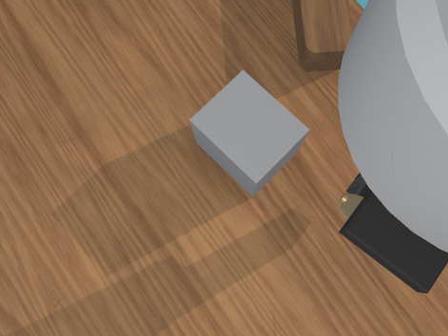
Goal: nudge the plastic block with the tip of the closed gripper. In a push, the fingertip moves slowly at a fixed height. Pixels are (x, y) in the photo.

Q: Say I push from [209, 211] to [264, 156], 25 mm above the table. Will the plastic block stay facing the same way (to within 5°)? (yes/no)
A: no
